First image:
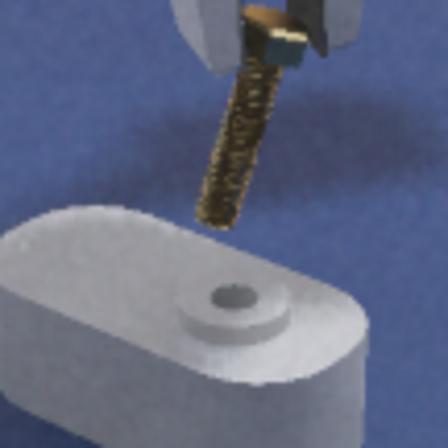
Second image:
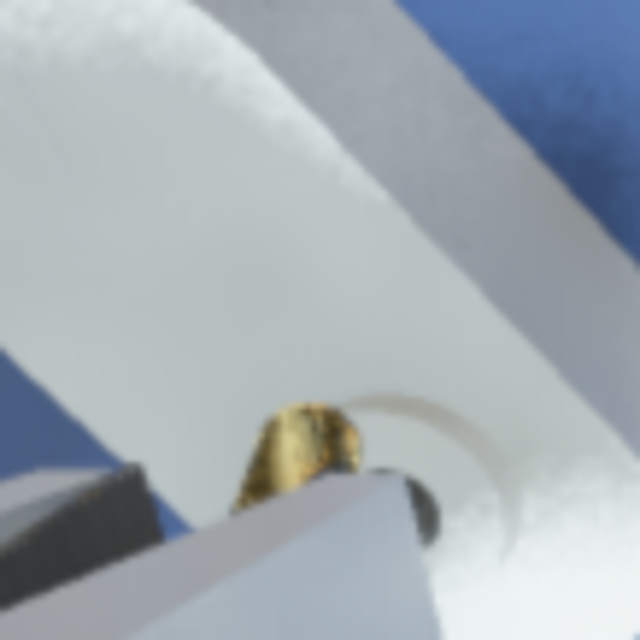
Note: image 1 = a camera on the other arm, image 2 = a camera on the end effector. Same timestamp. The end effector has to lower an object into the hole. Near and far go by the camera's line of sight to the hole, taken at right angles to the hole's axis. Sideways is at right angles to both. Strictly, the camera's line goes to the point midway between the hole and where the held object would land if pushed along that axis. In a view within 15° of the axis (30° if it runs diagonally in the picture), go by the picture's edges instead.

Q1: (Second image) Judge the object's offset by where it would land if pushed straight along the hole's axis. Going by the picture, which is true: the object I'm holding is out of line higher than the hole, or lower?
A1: higher
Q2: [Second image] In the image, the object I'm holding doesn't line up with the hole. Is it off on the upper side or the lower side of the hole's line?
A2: upper
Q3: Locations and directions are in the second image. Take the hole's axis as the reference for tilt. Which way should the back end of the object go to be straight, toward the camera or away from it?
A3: Away from the camera, by 13.9°.
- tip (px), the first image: [213, 221]
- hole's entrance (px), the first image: [234, 297]
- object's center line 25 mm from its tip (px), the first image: [267, 50]
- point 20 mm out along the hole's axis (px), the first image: [232, 164]
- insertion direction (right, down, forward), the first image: [-0.02, 0.77, 0.64]
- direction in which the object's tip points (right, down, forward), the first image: [-0.31, 0.79, 0.53]
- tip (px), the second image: [312, 442]
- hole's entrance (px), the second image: [390, 513]
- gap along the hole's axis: 7.3 mm
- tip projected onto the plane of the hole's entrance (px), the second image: [361, 401]
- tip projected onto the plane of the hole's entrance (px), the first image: [214, 267]
